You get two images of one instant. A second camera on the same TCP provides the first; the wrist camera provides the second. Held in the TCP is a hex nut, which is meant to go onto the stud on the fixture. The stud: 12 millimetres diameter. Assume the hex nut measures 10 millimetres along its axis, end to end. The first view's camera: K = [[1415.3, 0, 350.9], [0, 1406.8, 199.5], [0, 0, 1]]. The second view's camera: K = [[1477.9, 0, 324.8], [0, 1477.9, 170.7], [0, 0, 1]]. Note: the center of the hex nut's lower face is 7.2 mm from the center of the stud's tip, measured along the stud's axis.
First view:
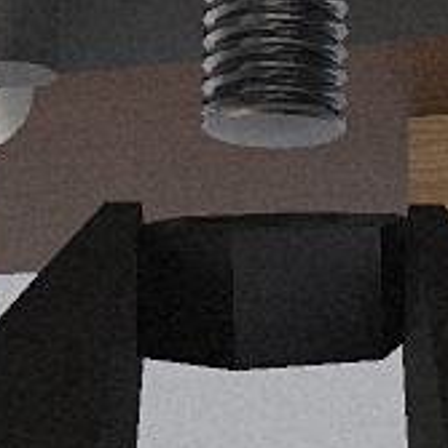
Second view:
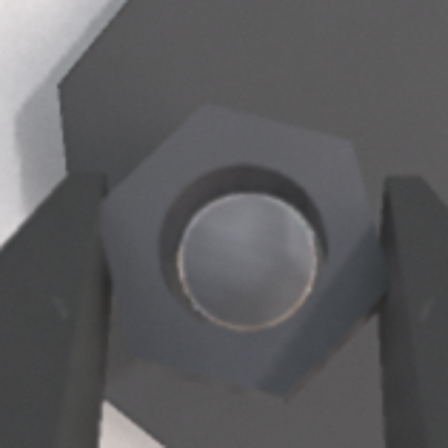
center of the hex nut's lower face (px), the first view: [273, 219]
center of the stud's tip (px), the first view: [274, 131]
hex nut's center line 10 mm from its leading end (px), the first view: [276, 345]
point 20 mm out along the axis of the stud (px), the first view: [271, 382]
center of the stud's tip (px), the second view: [247, 261]
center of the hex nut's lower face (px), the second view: [247, 269]
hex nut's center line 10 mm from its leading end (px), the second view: [243, 247]
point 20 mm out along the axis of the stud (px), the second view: [247, 284]
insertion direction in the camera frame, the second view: [-0.05, -0.02, 1.00]
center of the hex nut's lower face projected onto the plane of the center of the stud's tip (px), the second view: [247, 262]
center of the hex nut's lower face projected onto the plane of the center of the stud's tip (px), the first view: [274, 131]
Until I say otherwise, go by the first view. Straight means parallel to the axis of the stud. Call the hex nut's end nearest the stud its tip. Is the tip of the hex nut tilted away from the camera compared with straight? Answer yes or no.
no
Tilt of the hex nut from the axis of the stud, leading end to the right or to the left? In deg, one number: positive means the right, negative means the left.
-2.1
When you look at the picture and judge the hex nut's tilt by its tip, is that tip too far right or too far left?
The tip is too far left.
